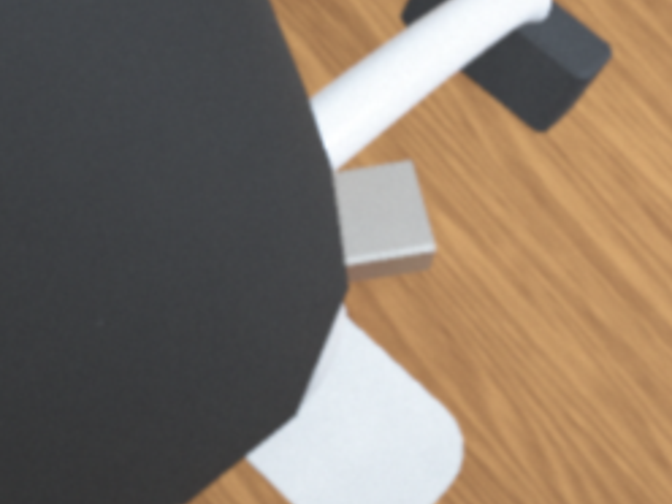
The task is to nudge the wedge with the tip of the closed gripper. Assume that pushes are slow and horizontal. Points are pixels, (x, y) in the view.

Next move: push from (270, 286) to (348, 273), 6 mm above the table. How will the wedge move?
It slides, and turns counterclockwise by about 35° (seen from above).
